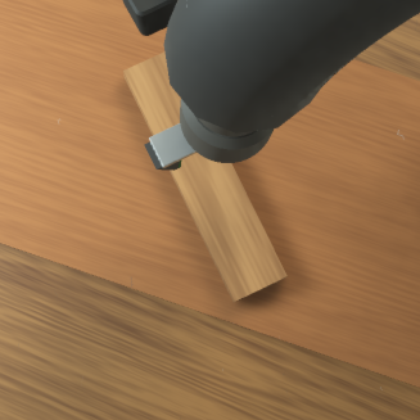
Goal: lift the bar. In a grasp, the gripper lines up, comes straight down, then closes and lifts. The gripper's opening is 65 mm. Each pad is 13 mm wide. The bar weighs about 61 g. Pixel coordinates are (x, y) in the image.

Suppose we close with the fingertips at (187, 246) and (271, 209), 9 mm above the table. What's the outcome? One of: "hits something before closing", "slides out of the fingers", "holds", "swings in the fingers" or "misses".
holds
